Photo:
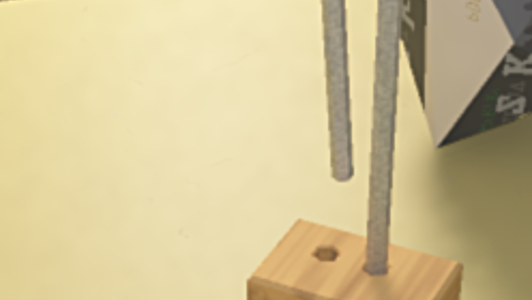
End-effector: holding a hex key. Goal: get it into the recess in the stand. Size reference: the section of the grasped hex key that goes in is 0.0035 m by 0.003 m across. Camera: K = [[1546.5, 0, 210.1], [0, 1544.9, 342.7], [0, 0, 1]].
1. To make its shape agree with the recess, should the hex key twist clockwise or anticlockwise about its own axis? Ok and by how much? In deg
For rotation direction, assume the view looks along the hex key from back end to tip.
Hard to tell from this view: somewhere between 15° clockwise and 24° anticlockwise. A closer look or another angle would help.
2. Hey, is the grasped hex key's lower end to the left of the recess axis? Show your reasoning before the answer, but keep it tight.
Tip at (342, 177), recess at (326, 253)
Gap along the axis ≈ 11.4 mm
Pushed straight in, it lands at (340, 236)
Its miss has a component of 13.7 px to the right
Scale that way ≈ 6.26 px/mm
Offset = 13.7 / 6.26 = 2.2 mm
Final answer: no
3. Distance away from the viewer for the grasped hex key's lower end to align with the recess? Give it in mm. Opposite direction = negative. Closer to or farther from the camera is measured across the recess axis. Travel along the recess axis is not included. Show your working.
Tip at (342, 177), recess at (326, 253)
Gap along the axis ≈ 11.4 mm
Pushed straight in, it lands at (340, 236)
Its miss has a component of 17.6 px away from the viewer
Scale that way ≈ 3.64 px/mm
Offset = 17.6 / 3.64 = 4.8 mm
Final answer: -4.8
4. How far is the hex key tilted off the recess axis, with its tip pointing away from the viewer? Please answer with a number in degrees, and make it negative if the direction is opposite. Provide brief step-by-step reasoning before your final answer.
If it were straight, the hex key would be seen about 57° from end-on
It's seen about 55° from end-on
Its back end leans 57 - 55 = 2° toward the viewer, so its tip points away from the viewer
Final answer: 2
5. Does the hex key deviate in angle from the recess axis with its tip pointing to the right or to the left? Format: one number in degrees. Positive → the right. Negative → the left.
4
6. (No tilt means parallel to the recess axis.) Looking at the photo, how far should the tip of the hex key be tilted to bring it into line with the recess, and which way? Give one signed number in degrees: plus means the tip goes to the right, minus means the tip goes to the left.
-4°
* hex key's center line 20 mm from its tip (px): (336, 66)
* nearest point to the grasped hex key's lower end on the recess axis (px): (328, 193)
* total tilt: 5°
